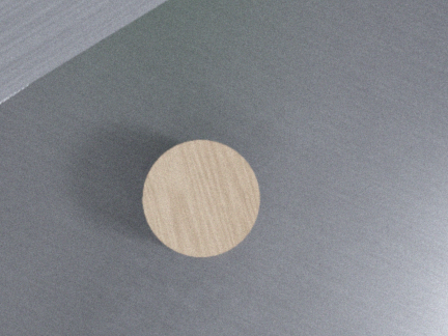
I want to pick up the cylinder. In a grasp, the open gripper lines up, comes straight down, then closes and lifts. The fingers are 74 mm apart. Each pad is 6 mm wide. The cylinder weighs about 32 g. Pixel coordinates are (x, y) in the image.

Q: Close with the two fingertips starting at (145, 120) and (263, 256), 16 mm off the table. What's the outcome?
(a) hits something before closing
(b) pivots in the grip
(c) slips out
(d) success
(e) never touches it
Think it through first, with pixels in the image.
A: Way in: clear.
The fingers overlap it by 18 mm from their tips.
Width at the pads: 44 mm
Once gripped, the pads press on it head-on.
Weight: about 32 g
Center of mass: (201, 200), 4 mm horizontally from the middle of where it's gripped
The pads can hold that.
Answer: d
